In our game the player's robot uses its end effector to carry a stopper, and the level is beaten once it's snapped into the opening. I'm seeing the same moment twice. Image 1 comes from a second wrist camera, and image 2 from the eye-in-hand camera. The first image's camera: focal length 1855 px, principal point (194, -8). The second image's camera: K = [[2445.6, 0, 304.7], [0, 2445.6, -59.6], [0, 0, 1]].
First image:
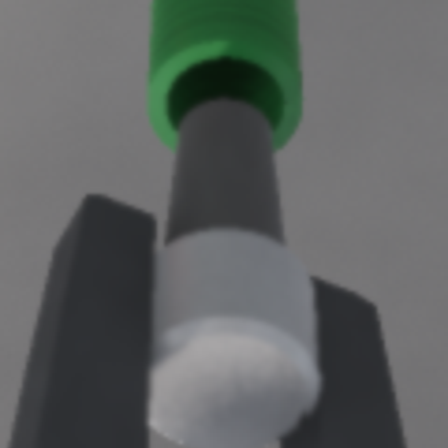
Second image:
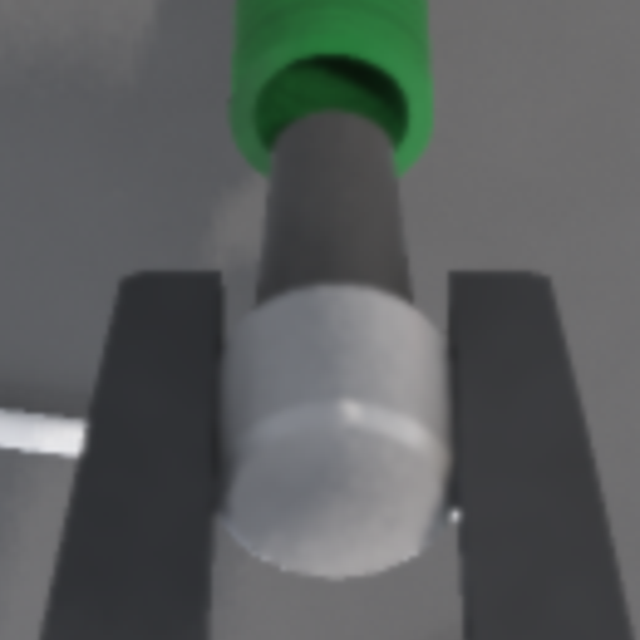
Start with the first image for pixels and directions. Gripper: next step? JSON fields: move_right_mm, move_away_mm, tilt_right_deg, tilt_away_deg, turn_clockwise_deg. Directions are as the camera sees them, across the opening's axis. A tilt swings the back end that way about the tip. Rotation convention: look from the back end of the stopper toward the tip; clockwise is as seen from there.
{"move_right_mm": 0.0, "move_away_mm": 0.1, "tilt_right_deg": 0, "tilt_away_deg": 0, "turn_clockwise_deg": 0}
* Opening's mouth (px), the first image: (225, 105)
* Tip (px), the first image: (224, 137)
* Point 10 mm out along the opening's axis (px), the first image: (225, 167)
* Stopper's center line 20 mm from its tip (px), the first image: (224, 273)
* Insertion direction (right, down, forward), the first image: [0.01, -0.54, 0.84]
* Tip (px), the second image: (332, 160)
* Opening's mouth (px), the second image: (331, 116)
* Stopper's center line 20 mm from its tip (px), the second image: (334, 341)
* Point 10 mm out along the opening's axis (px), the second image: (332, 198)
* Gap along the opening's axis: 5.4 mm
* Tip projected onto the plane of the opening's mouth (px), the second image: (332, 117)
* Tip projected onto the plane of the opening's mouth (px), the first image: (224, 105)
